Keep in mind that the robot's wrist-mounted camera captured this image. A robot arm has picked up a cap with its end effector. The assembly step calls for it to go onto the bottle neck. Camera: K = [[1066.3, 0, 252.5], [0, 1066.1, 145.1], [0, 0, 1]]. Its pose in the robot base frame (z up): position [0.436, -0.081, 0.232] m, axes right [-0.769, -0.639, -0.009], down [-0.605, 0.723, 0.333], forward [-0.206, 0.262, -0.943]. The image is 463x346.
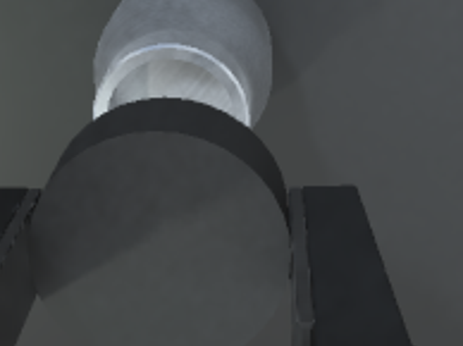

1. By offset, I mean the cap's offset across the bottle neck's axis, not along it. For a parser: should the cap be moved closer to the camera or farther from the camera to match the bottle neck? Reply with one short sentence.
It should be moved farther from the camera.

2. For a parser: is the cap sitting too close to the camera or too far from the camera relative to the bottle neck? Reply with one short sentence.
It is too close to the camera.

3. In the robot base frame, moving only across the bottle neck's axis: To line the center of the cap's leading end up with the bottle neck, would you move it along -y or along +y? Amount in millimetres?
2.2 mm +y

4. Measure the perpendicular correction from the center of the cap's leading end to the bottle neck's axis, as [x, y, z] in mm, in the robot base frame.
[2.3, 2.2, 0.0]

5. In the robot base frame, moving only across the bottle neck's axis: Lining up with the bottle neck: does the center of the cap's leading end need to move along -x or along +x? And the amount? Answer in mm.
2.3 mm +x

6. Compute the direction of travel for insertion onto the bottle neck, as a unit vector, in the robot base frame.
[0.00, 0.00, -1.00]

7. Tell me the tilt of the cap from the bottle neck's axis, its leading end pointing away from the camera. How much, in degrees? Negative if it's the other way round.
0

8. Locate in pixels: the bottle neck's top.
(170, 121)

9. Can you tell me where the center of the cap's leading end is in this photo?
(168, 211)

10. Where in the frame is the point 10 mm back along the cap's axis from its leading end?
(162, 240)

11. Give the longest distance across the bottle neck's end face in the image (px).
151

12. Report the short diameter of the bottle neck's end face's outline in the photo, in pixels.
141

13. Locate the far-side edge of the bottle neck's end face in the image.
(154, 188)

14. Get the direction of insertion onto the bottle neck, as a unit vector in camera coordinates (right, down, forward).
[0.01, -0.33, 0.94]

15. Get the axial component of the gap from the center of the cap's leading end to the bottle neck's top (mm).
42.0

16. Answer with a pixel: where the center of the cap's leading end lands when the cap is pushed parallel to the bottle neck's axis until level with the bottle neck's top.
(188, 119)

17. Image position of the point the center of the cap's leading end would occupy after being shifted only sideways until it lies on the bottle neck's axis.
(146, 212)

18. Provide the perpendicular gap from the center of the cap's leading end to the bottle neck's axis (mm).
3.2
